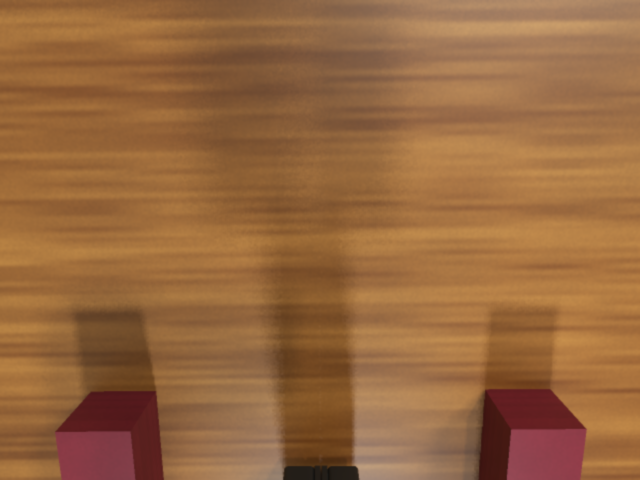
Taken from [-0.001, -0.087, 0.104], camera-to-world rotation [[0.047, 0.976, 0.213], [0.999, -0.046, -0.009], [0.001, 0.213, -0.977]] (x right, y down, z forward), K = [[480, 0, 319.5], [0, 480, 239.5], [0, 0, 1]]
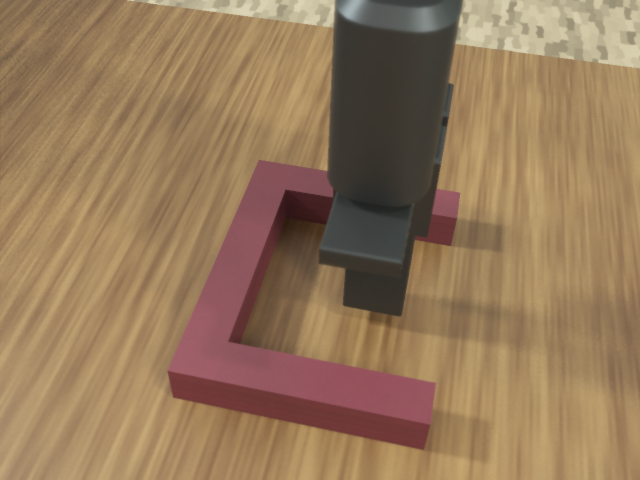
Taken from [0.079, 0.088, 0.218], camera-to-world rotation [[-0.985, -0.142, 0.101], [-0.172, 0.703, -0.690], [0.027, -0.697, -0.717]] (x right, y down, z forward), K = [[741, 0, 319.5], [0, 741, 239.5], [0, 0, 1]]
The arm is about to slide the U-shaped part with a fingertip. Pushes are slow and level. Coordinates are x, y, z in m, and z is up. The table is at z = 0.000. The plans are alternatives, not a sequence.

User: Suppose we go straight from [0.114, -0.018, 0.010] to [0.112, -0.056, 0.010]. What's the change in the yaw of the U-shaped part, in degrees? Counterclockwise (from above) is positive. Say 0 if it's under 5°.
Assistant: 0

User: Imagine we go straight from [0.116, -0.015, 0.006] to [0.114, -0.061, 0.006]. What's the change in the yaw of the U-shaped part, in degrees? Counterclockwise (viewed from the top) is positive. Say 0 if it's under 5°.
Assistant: 0

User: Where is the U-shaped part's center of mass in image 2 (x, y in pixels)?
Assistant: [301, 280]

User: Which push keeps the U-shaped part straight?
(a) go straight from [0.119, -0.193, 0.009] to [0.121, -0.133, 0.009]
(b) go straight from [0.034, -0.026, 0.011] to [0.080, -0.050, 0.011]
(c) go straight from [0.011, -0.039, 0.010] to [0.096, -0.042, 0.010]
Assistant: (a)

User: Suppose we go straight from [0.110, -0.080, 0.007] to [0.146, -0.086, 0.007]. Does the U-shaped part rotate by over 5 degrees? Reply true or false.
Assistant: true

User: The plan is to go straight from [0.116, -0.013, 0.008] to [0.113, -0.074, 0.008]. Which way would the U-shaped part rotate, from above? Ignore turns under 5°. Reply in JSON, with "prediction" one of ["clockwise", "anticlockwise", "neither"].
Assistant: {"prediction": "neither"}

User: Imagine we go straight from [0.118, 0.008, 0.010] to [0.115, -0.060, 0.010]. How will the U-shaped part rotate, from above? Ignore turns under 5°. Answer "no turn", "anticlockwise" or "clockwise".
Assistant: no turn

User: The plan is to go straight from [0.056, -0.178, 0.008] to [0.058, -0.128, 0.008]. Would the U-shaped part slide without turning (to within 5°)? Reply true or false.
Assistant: false
